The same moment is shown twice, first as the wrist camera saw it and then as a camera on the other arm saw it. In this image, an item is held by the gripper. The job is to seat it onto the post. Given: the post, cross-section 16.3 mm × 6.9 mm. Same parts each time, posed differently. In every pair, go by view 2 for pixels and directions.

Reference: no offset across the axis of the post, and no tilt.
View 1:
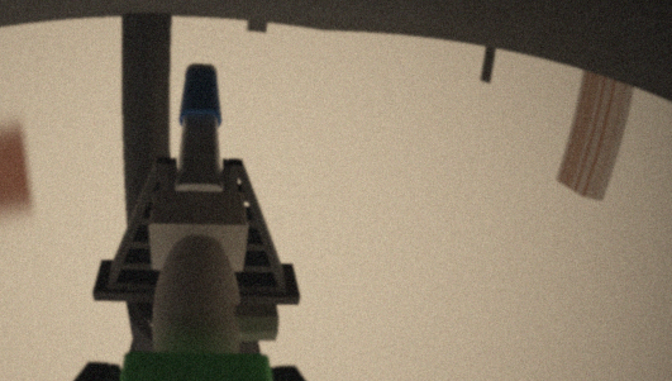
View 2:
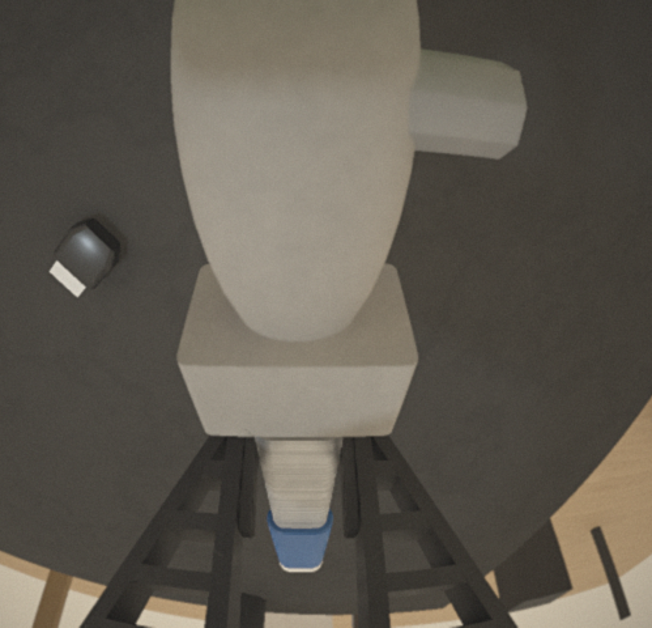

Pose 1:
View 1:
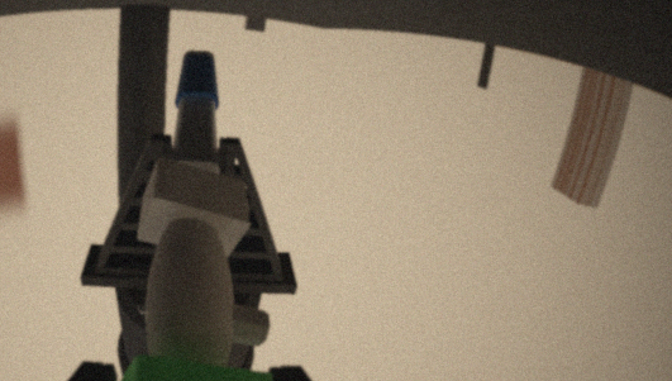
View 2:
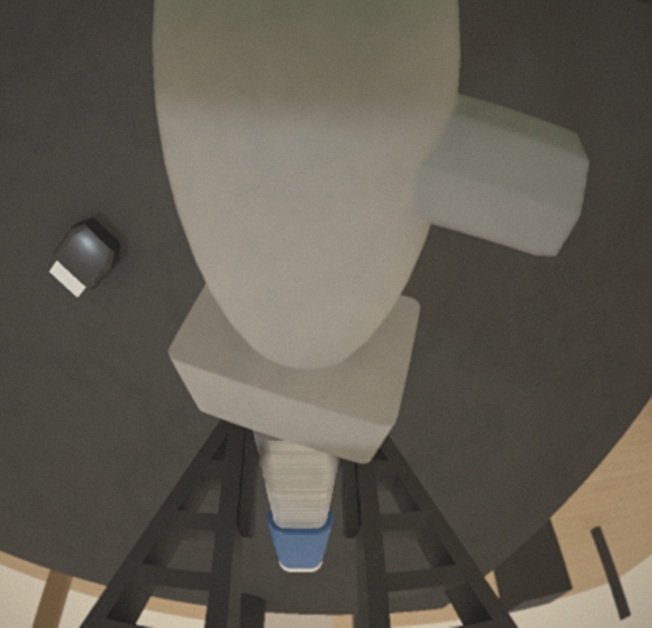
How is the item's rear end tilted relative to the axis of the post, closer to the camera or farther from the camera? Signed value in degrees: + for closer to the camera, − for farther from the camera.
9
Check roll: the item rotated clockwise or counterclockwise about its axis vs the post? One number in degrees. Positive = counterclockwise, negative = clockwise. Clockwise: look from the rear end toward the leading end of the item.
-18
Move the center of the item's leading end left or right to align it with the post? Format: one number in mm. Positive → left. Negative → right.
0.0
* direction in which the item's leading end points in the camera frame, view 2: [-0.01, 0.57, 0.82]

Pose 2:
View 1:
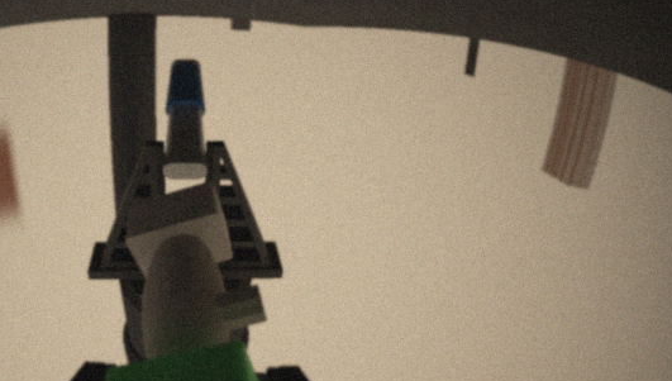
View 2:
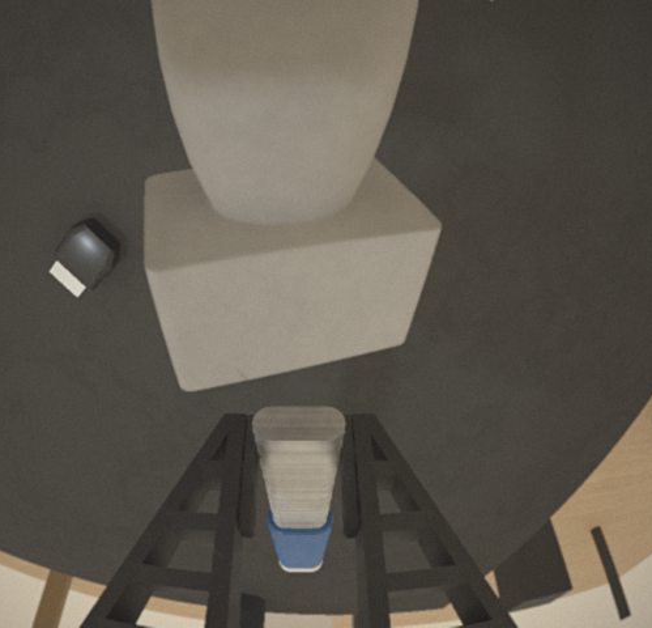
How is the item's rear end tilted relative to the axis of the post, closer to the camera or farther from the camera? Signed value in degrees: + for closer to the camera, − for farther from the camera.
0
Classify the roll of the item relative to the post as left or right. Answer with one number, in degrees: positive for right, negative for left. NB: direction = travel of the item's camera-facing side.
18
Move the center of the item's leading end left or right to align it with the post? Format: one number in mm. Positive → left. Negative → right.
-2.1
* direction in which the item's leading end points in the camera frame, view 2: [-0.05, 0.70, 0.71]
